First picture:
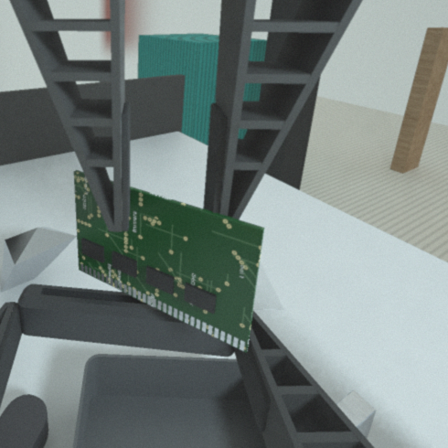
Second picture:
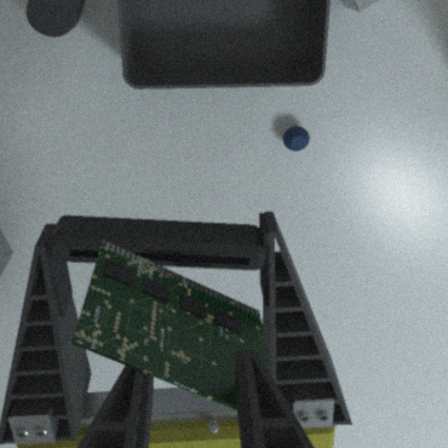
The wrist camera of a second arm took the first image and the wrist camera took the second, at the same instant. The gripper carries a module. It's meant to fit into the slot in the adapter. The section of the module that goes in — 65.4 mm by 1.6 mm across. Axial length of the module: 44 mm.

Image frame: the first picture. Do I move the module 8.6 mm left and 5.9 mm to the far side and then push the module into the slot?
No. Turn the module 26 degrees counterclockwise, as seen from its tail end. Then make that move, and push it straight in.
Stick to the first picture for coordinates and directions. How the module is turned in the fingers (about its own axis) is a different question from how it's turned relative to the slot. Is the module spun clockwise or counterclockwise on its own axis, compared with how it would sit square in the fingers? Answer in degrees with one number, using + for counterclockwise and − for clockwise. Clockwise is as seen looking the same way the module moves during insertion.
-30
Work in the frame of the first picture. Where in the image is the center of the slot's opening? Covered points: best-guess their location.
(128, 299)
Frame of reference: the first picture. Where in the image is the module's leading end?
(152, 304)
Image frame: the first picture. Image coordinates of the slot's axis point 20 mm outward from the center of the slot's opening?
(128, 254)
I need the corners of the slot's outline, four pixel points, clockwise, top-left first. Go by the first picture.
(43, 287), (219, 303), (221, 311), (40, 294)
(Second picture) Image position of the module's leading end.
(183, 277)
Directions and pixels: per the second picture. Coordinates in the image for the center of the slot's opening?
(160, 257)
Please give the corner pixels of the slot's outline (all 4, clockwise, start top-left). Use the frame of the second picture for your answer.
(68, 249), (250, 257), (249, 265), (69, 256)
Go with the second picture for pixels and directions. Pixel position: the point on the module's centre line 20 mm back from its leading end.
(181, 319)
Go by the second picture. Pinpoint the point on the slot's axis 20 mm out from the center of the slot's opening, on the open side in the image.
(156, 296)
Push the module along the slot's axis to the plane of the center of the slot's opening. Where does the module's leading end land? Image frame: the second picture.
(183, 270)
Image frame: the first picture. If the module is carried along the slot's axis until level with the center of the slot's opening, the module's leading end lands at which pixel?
(151, 313)
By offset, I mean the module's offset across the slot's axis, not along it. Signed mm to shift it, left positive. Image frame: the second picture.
8.9 mm
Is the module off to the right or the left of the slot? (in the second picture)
It's off to the right.
